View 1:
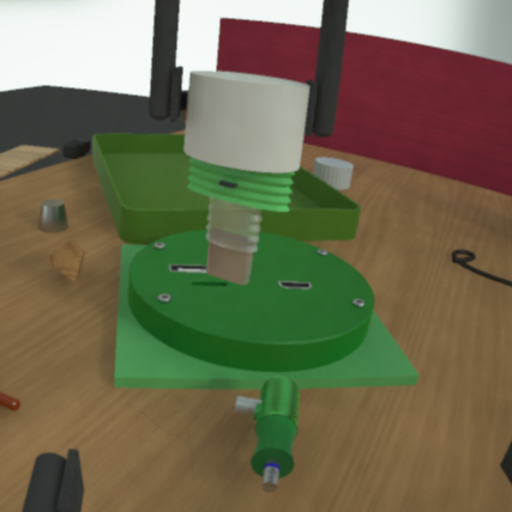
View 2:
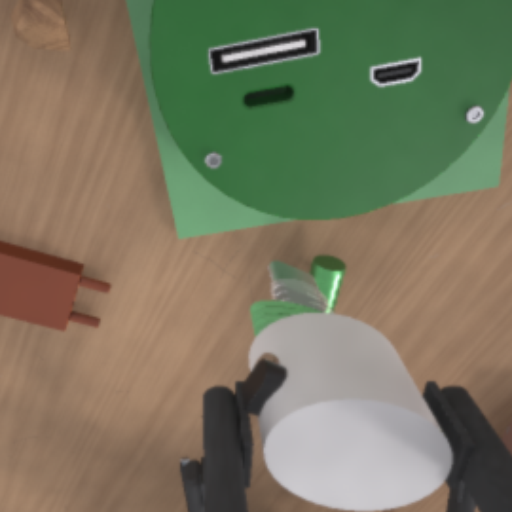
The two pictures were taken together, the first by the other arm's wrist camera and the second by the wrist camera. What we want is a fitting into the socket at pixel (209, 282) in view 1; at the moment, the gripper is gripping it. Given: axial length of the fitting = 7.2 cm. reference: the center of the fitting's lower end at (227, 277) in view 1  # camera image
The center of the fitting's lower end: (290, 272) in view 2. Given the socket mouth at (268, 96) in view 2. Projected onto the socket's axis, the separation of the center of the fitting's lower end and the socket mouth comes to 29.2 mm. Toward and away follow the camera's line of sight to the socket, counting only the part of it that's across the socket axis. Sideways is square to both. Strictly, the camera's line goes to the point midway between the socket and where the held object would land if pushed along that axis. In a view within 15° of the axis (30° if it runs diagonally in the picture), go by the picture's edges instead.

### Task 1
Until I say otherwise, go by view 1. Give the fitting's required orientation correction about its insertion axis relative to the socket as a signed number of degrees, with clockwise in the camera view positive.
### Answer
-36°
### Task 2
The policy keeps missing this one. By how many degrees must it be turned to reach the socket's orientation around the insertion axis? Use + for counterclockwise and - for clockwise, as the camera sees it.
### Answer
36°
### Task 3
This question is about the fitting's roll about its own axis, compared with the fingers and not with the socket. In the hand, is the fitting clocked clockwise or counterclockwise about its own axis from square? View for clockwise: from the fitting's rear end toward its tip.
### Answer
Clockwise
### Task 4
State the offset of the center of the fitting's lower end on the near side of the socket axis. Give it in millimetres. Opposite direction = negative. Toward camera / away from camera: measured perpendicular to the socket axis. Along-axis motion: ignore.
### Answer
52.5
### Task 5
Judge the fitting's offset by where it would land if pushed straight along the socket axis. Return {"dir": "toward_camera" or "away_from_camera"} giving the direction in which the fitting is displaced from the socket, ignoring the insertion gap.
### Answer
{"dir": "toward_camera"}
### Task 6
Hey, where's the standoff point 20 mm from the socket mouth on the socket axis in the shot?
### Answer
(213, 243)
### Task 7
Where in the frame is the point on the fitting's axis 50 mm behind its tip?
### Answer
(242, 142)
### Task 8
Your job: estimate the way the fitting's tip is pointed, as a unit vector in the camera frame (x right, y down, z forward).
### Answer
[-0.06, 0.89, 0.45]
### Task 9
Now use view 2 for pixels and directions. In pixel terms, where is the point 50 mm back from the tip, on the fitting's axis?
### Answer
(330, 380)
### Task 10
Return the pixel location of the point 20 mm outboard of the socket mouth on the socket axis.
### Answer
(278, 109)
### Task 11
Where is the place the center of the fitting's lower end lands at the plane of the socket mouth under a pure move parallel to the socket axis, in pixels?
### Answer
(276, 233)
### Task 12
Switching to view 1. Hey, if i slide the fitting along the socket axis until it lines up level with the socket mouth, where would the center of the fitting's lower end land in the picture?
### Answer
(218, 344)
